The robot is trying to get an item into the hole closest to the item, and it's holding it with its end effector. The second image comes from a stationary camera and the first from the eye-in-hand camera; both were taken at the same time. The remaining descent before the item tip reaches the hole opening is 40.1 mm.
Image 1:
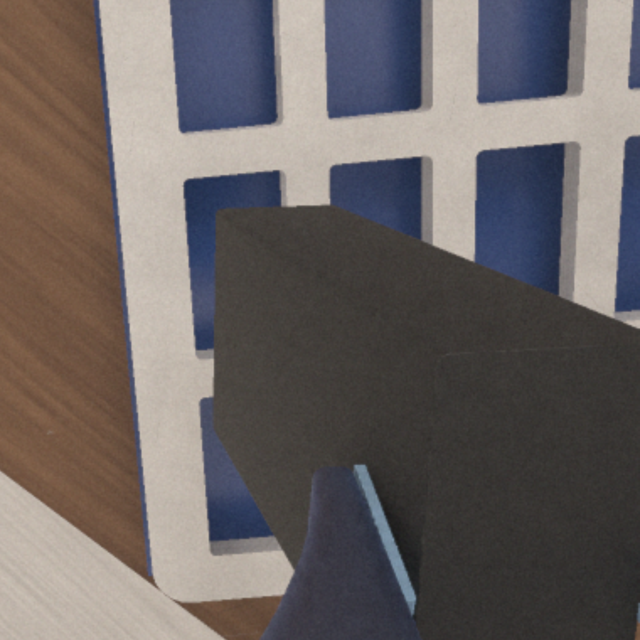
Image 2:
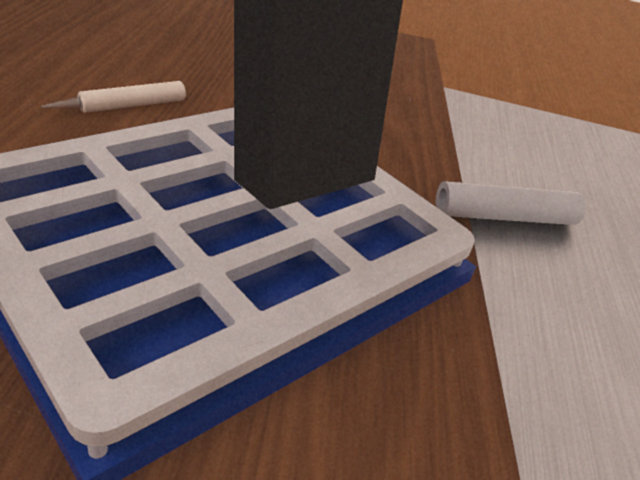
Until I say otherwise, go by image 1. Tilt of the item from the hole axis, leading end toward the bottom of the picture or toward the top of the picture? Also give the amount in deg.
Down, 1 deg

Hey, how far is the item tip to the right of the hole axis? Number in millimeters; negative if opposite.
0.0

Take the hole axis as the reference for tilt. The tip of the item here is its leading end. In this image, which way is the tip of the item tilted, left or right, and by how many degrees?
Left, 6 degrees

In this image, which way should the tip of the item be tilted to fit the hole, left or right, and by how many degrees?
Right, 6 degrees

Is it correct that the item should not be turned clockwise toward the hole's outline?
Yes

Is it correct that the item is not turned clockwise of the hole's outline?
No
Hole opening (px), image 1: (239, 267)
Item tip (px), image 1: (273, 321)
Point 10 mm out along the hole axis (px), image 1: (246, 278)
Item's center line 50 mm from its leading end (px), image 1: (395, 435)
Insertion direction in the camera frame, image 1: [0.00, -0.26, 0.97]
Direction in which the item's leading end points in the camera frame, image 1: [-0.11, -0.24, 0.97]
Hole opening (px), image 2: (289, 271)
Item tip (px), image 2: (306, 179)
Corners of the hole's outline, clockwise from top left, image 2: (223, 272), (314, 237), (352, 270), (260, 312)
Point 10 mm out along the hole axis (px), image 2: (293, 250)
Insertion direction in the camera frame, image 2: [-0.16, 0.77, 0.62]
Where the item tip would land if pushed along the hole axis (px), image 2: (289, 271)
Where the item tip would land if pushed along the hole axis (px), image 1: (239, 267)

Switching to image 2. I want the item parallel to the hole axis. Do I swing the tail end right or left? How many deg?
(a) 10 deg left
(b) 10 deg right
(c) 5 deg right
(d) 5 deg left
c

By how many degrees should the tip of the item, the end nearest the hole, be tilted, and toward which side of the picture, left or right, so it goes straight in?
5° to the left

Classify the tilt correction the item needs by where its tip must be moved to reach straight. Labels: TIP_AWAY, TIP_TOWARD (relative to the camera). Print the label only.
TIP_AWAY

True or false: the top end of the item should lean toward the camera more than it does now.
True
